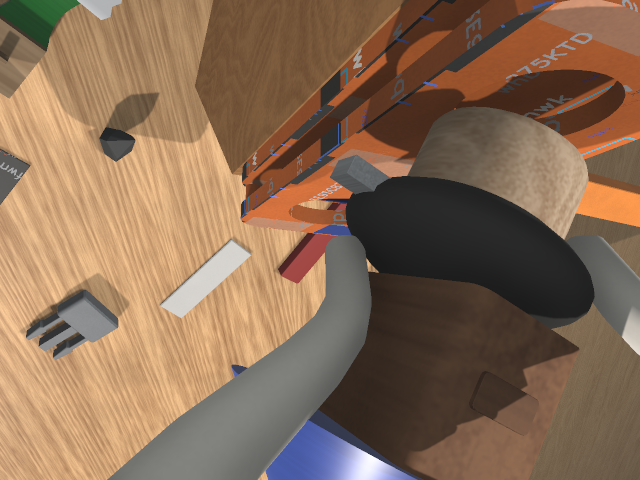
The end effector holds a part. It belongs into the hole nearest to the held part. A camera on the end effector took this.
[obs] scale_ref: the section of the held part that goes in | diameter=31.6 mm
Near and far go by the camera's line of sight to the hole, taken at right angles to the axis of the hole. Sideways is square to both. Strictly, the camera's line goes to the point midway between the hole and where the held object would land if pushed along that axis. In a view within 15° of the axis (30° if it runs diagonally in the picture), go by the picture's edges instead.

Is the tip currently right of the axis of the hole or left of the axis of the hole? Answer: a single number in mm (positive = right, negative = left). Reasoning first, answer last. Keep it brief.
Tip at (507, 153), hole at (533, 111)
Gap along the axis ≈ 8.8 mm
Pushed straight in, it lands at (504, 111)
Its miss has a component of 29.2 px left
Scale that way ≈ 5.32 px/mm
Offset = 29.2 / 5.32 = 5.5 mm
Answer: -5.5
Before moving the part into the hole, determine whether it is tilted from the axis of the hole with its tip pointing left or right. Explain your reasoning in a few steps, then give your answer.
Tip at (507, 153)
50 mm back along its center line: (401, 387)
If it were straight, that would be at (528, 418)
The difference has a component of 119.8 px left
At about 5.72 px/mm, that's 119.8 / 5.72 = 20.9 mm
Its back end leans asin(20.9 / 50) = 25° that way, so its tip points right
Answer: Right
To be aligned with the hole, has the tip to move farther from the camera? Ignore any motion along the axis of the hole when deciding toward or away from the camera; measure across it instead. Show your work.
Tip at (507, 153), hole at (533, 111)
Gap along the axis ≈ 8.8 mm
Pushed straight in, it lands at (504, 111)
Its miss has a component of 4.5 px closer to the camera
Scale that way ≈ 2.08 px/mm
Offset = 4.5 / 2.08 = 2.2 mm
Answer: Yes
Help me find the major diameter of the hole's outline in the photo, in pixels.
176 px
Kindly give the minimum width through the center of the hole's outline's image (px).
68 px
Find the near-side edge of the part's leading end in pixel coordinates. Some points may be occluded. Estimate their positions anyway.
(507, 111)
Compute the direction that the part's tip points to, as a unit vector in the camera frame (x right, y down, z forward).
[0.45, -0.87, 0.19]
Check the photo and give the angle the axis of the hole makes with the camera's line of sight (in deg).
66°
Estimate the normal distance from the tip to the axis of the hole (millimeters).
5.9 mm
